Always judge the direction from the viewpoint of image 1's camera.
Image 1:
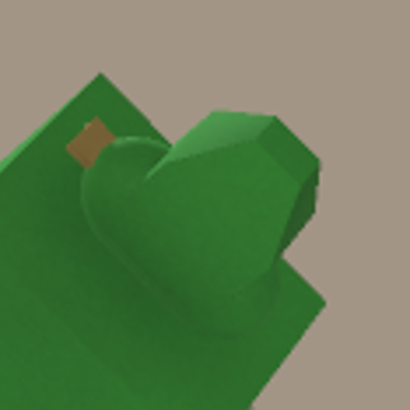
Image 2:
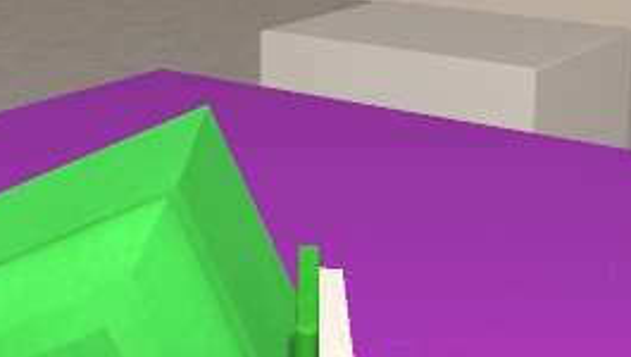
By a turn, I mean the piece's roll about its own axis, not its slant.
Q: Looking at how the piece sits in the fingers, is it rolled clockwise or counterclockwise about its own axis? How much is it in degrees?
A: clockwise, 24°
